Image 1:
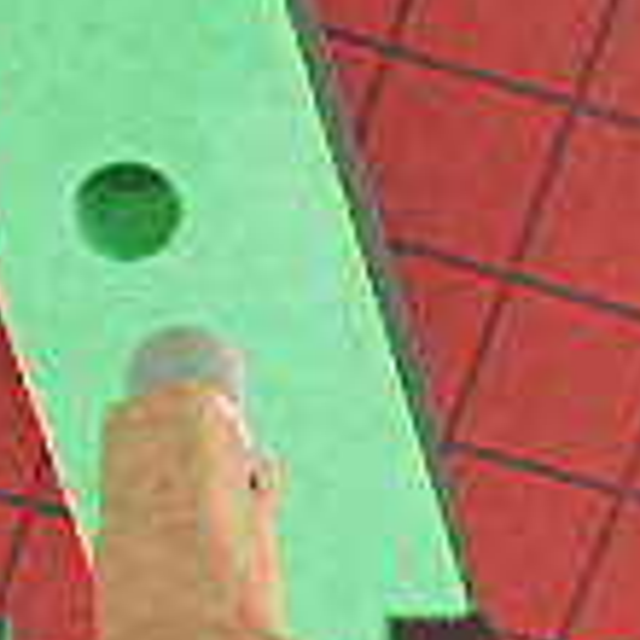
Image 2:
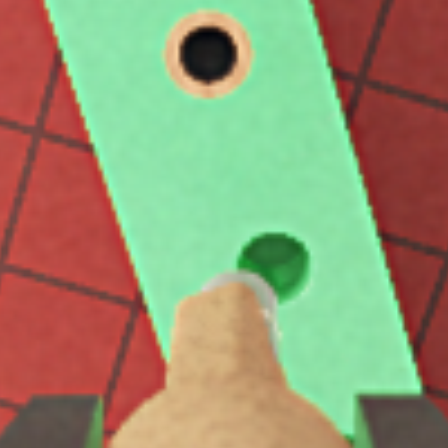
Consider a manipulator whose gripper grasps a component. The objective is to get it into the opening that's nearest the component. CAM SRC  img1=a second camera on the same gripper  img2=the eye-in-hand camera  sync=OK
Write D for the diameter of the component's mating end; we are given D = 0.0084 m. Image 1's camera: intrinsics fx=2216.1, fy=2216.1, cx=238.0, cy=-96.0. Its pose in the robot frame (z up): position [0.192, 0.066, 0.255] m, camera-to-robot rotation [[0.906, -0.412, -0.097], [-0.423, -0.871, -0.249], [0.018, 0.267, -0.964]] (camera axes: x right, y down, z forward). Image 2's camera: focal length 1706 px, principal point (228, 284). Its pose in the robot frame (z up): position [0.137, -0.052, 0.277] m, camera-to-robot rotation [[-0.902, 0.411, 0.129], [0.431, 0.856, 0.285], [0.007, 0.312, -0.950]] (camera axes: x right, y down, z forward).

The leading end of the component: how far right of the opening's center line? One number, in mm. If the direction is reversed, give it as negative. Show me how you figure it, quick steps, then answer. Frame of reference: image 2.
Tip at (236, 308), opening at (274, 269)
Gap along the axis ≈ 22.0 mm
Pushed straight in, it lands at (234, 245)
Its miss has a component of 38.3 px left
Scale that way ≈ 8.77 px/mm
Offset = 38.3 / 8.77 = 4.4 mm
Answer: -4.4

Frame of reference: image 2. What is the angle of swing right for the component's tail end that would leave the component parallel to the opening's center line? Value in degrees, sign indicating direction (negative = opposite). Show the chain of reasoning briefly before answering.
Tip at (236, 308)
30 mm back along its center line: (232, 420)
If it were straight, that would be at (240, 423)
The difference has a component of 8.0 px left
At about 11.8 px/mm, that's 8.0 / 11.8 = 0.7 mm
Its tail end leans asin(0.7 / 30) = 1° that way, so its tip points right
Answer: 1

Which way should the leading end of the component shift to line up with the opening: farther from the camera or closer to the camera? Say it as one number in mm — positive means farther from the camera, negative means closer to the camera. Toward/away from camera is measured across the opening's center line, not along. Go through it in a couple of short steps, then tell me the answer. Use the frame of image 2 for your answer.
Image 2: tip at (236, 308), opening at (274, 269)
Image 1: tip at (181, 375), opening at (125, 213)
Let g be the gap along the axis, d the offset away from image 2's camera, and s the offset to the right in image 2
s ≈ -4.4 mm
In image 2 it looks 3.5 mm out along the axis: 0.31 g + 0.95 d + 0.03 s = 3.5
In image 1 it looks 11.1 mm out along the axis: 0.4 g - 0.91 d + 0.14 s = 11.1
Solving: g = 21.8 mm, d = -3.3 mm
Answer: 3.3

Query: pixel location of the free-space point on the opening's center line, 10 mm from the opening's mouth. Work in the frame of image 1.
(121, 266)

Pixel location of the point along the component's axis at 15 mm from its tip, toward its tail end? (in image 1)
(185, 487)

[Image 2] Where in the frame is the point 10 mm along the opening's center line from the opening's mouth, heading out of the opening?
(277, 297)

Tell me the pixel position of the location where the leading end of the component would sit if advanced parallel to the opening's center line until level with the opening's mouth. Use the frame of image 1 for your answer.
(183, 246)

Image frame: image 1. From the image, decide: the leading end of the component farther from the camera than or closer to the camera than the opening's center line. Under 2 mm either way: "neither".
Farther

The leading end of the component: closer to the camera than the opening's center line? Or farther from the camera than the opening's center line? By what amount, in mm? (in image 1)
2.7 mm farther
